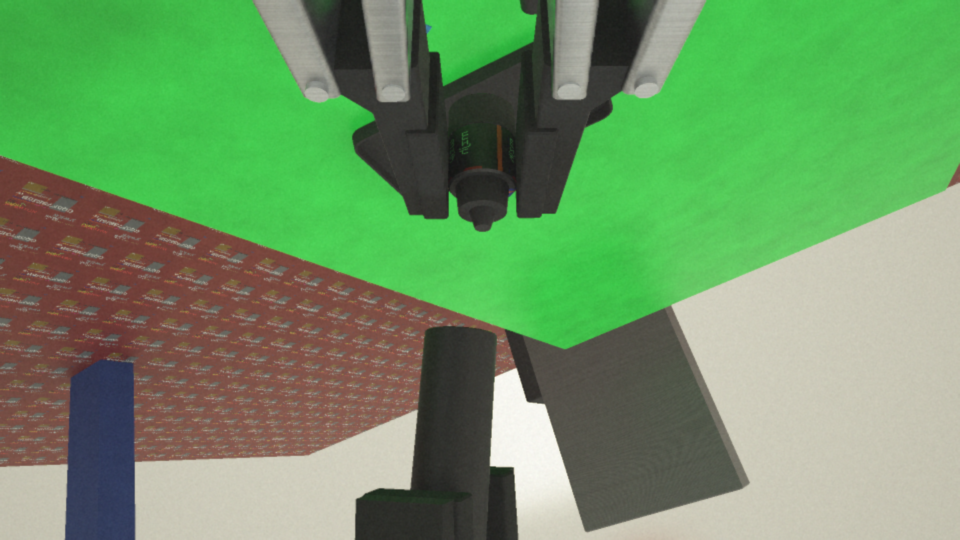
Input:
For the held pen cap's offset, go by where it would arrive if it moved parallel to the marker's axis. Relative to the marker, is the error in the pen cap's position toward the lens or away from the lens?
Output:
Away from the lens

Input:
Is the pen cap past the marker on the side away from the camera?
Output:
Yes

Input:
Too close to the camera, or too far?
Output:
Too far.

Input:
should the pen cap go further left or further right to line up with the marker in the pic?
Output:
further right

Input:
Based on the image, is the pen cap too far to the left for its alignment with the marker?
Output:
Yes

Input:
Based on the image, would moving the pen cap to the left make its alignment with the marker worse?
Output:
Yes

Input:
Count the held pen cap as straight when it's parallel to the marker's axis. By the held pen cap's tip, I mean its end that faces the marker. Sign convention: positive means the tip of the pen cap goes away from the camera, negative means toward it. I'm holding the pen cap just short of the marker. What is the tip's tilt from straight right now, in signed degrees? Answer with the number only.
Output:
-6

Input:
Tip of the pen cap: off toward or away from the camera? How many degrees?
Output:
Toward, 6°

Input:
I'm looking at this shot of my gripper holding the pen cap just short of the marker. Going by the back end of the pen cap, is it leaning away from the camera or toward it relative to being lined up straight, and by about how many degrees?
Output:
Away from the camera, 6°

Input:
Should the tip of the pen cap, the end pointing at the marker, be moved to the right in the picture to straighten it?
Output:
No
